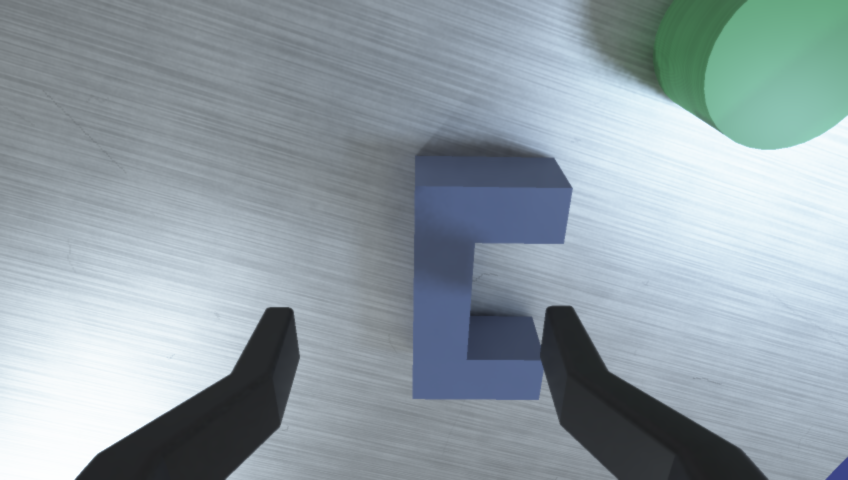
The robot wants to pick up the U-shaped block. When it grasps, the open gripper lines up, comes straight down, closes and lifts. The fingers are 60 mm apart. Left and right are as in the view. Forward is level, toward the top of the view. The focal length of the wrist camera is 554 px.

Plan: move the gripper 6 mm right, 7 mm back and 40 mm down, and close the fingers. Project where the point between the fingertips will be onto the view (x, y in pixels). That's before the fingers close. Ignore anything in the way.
(438, 271)

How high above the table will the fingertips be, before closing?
7 mm

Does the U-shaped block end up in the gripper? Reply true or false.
true
